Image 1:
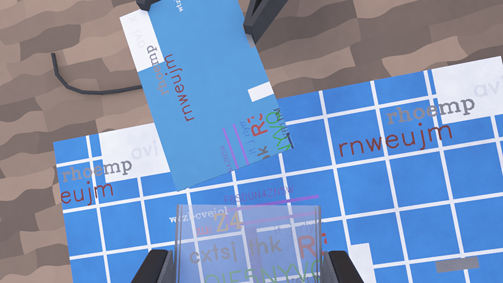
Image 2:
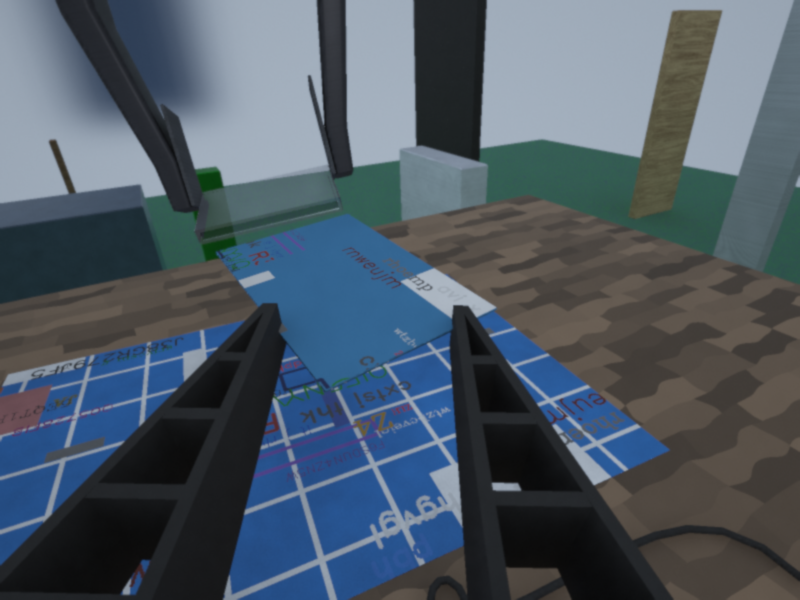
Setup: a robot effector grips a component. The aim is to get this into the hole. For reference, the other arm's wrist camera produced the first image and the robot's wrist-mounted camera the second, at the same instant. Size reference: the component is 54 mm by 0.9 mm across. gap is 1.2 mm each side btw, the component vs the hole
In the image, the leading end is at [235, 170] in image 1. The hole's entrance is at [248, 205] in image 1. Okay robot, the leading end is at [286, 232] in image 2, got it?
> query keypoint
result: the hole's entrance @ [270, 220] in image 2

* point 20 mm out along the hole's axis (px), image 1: [249, 157]
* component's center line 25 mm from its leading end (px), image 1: [216, 116]
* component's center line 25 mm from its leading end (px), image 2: [315, 256]
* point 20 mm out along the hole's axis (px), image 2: [272, 244]
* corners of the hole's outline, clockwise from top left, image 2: [199, 233], [337, 201], [338, 208], [203, 240]
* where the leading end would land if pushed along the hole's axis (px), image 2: [284, 215]
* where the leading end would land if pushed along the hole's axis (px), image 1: [235, 204]
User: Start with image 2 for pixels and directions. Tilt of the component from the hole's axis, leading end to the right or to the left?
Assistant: left
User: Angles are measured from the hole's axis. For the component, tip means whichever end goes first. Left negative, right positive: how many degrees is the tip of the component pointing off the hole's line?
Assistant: -20°
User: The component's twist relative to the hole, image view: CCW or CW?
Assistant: CW
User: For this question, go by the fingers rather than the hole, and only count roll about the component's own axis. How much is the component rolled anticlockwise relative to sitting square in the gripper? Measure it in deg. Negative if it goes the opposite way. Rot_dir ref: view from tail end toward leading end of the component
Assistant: 2
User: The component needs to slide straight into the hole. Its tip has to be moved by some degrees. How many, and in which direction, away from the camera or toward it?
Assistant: 6 degrees, toward the camera.
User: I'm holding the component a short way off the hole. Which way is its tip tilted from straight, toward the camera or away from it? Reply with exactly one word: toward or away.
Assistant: away
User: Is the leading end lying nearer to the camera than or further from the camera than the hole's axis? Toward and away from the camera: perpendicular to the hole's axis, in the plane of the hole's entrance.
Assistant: nearer
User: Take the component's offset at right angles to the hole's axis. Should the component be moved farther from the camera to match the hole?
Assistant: Yes
